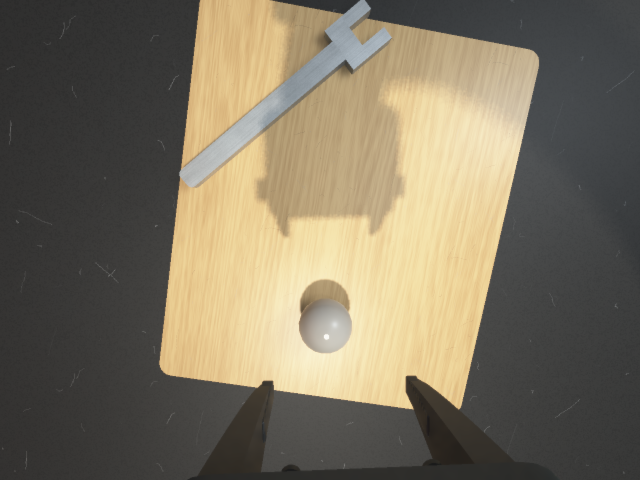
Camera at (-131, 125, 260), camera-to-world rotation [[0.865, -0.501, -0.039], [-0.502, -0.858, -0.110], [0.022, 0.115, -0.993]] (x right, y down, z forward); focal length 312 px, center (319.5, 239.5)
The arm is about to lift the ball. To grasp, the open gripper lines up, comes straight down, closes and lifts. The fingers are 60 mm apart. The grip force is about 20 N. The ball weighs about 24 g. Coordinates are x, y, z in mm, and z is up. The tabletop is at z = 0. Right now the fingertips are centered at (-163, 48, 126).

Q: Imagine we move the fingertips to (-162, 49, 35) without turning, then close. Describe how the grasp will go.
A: It slips out as the fingers close.

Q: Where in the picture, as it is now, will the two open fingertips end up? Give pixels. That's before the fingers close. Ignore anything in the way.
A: (289, 314) and (369, 311)

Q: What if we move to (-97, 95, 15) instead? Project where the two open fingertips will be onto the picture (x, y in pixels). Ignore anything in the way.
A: (332, 215) and (408, 213)

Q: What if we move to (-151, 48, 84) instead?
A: (300, 336) and (401, 333)

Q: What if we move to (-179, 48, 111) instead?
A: (249, 386) and (368, 382)

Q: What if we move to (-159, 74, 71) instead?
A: (268, 299) and (364, 296)

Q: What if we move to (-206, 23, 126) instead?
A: (222, 475) and (349, 470)

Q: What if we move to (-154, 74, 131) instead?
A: (257, 335) and (396, 330)

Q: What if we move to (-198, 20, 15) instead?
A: (271, 357) and (343, 354)

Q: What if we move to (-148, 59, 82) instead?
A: (294, 317) and (396, 314)
